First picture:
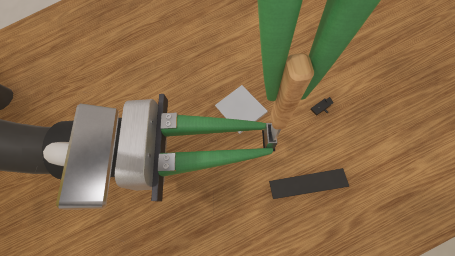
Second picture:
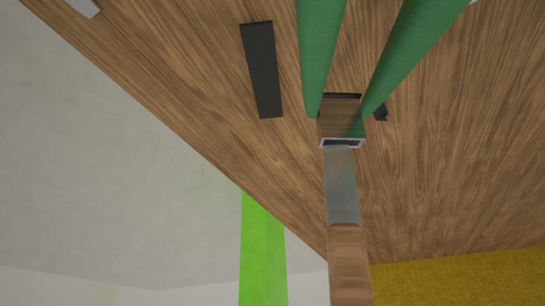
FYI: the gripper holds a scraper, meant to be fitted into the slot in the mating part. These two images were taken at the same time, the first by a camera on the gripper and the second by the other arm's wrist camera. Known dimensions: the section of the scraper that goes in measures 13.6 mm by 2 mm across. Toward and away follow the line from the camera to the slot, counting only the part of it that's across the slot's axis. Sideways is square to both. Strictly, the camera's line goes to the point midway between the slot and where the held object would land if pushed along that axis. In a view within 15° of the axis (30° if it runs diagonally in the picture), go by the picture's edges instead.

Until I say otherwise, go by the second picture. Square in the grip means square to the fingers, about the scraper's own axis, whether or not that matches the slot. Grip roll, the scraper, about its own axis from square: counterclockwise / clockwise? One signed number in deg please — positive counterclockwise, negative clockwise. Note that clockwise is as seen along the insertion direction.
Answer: 6.0

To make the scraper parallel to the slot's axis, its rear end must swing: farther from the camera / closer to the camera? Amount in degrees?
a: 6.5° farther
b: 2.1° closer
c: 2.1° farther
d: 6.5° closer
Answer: c

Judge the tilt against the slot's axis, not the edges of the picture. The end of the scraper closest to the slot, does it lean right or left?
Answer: It leans right.

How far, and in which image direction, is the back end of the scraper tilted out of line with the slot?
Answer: 1.6° to the left

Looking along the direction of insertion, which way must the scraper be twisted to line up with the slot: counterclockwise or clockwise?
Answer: clockwise

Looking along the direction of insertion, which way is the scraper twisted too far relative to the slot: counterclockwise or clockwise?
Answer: counterclockwise

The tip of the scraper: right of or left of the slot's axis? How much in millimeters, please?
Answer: 2.7 mm left

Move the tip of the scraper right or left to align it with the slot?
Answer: right
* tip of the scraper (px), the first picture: [272, 135]
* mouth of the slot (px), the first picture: [271, 132]
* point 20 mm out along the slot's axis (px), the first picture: [274, 125]
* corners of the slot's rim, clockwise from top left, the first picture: [268, 124], [274, 124], [275, 141], [269, 141]
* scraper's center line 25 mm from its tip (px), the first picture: [275, 126]
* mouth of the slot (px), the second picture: [341, 143]
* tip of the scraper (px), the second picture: [336, 145]
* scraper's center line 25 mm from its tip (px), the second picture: [340, 193]
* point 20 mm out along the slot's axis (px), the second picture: [347, 181]
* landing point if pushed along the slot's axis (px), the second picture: [336, 144]
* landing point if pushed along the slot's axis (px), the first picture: [272, 135]
